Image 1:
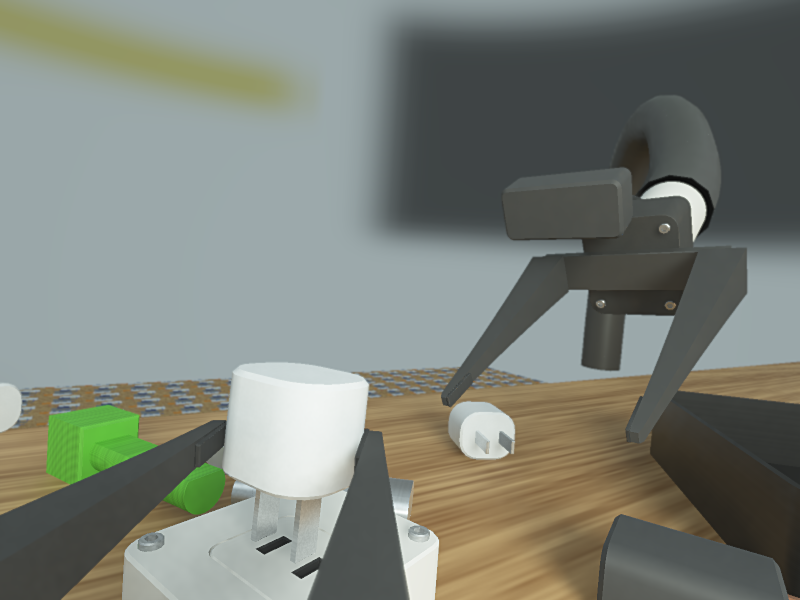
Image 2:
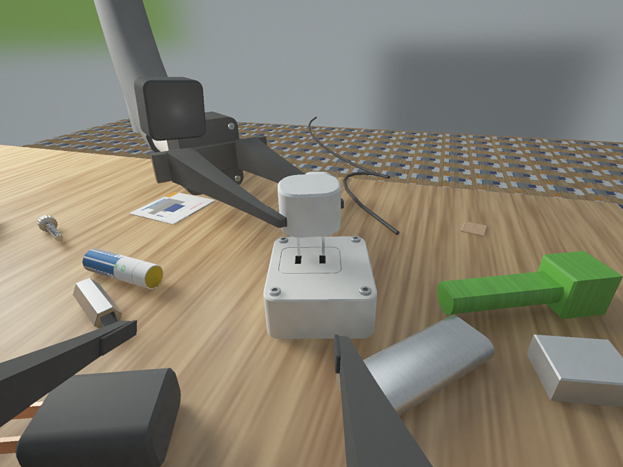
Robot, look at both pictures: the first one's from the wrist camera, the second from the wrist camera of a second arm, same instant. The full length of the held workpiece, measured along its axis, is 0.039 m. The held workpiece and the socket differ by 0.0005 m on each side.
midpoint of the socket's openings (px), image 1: (291, 555)
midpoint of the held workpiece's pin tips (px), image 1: (282, 547)
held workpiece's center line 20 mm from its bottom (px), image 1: (292, 457)
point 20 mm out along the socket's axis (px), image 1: (297, 469)
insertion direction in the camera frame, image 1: [-0.07, 1.00, 0.03]
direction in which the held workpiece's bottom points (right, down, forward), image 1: [-0.11, 0.99, -0.01]
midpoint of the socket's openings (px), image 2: (310, 259)
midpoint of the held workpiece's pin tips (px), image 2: (310, 252)
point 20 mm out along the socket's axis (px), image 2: (309, 225)
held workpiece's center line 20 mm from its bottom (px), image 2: (310, 219)
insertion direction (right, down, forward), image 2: [0.02, 0.88, 0.48]
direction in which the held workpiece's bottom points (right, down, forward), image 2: [0.02, 0.85, 0.53]
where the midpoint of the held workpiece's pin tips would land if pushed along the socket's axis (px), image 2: (311, 256)
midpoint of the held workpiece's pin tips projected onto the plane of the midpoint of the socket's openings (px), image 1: (281, 559)
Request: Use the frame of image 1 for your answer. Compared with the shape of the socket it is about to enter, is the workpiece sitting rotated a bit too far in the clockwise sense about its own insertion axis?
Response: No
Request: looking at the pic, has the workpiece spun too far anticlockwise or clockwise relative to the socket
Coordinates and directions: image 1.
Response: anticlockwise
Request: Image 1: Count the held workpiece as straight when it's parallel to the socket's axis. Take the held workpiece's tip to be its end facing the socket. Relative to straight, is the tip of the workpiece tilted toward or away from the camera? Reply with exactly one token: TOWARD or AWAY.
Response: TOWARD
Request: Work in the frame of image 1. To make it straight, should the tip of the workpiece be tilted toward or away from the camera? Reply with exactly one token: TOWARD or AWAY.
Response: AWAY
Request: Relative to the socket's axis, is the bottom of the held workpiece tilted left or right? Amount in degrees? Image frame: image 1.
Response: left, 2 degrees
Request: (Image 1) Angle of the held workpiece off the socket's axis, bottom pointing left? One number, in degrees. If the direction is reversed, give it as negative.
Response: 2
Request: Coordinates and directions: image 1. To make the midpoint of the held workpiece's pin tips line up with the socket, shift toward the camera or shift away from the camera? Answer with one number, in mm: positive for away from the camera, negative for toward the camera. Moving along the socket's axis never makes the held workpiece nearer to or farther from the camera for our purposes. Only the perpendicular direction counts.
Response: 1
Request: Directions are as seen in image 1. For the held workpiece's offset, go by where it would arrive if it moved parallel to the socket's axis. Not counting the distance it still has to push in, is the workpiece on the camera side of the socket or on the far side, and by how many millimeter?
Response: On the camera side, 1 mm.
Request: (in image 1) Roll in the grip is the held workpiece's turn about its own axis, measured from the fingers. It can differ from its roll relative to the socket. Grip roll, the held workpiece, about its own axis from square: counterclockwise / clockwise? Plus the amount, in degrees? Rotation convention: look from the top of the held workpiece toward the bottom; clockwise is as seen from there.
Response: clockwise, 32 degrees
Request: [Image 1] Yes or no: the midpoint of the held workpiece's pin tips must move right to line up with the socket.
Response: yes
